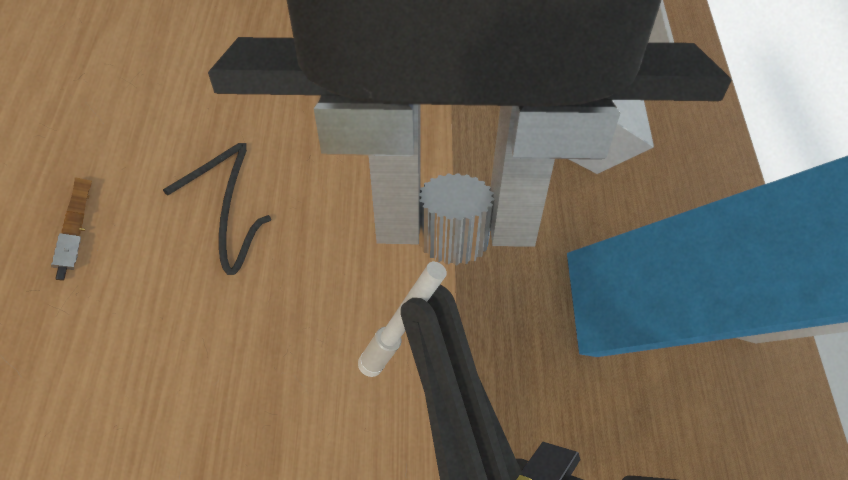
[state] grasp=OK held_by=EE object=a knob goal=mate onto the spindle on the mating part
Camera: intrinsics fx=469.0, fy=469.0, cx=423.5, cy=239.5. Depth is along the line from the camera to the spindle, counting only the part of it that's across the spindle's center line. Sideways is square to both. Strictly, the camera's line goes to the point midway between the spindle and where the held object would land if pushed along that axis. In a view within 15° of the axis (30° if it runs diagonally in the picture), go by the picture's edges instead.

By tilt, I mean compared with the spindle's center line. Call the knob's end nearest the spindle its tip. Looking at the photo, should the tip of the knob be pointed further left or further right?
It should be pointed further left.

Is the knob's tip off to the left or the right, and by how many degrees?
The right, 22.2°

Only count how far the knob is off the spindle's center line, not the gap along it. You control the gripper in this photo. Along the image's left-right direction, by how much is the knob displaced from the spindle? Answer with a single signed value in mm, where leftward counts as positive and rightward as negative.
+1.2 mm

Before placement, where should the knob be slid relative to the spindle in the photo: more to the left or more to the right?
It should be slid more to the right.
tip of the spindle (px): (436, 270)
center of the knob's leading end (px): (453, 240)
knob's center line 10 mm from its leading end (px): (454, 217)
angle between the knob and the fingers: 0.0°
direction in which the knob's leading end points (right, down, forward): [0.00, 0.73, 0.68]
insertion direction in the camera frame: [-0.38, 0.61, 0.69]
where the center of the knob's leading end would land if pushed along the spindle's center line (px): (433, 268)
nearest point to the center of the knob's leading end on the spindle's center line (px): (456, 241)
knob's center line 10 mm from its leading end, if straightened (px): (466, 221)
